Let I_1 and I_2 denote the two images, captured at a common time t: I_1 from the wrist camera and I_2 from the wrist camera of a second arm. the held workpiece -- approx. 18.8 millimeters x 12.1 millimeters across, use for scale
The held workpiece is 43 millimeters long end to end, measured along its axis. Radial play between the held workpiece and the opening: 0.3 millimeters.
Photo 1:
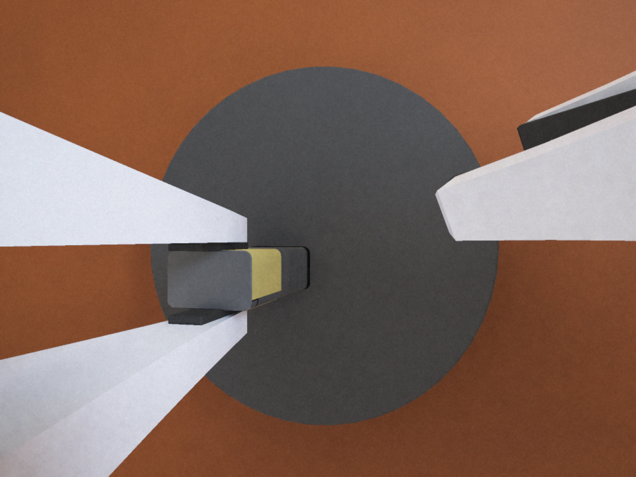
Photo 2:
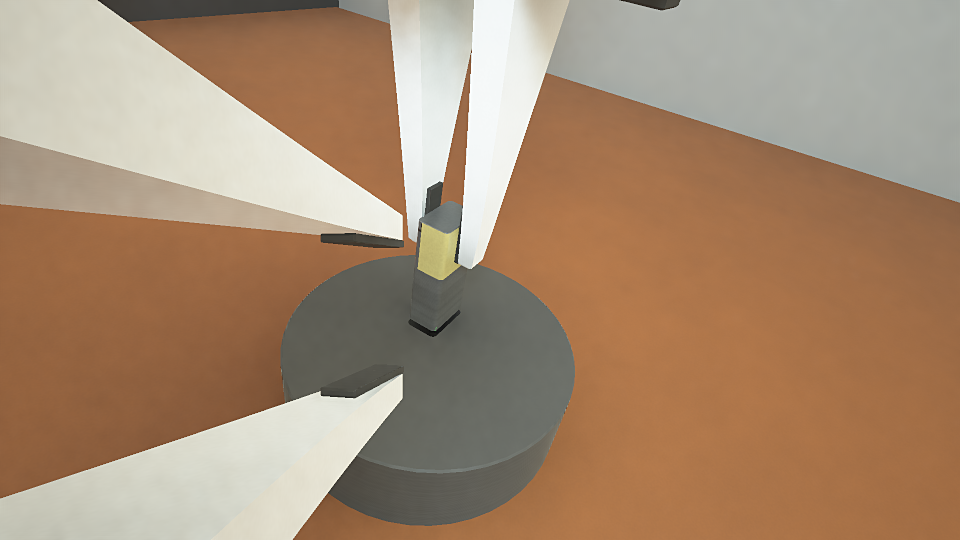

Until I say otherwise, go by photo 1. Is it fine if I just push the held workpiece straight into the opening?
Yes. It's lined up and straight, so guide it straight in.
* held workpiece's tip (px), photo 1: (276, 267)
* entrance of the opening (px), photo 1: (278, 267)
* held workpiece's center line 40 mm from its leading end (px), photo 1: (213, 279)
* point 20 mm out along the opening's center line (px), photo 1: (253, 272)
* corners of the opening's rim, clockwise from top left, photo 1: (247, 246), (310, 246), (310, 290), (247, 288)
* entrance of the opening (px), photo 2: (434, 316)
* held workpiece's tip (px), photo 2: (435, 312)
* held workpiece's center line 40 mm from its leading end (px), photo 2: (447, 222)
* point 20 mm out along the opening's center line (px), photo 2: (440, 275)
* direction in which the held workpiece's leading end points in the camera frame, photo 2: [-0.16, 0.79, 0.59]
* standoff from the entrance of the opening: 2.6 mm
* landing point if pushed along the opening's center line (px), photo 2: (434, 317)
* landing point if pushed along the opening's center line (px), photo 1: (278, 267)
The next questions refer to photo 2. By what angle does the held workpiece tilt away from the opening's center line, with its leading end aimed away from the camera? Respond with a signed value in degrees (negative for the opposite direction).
0
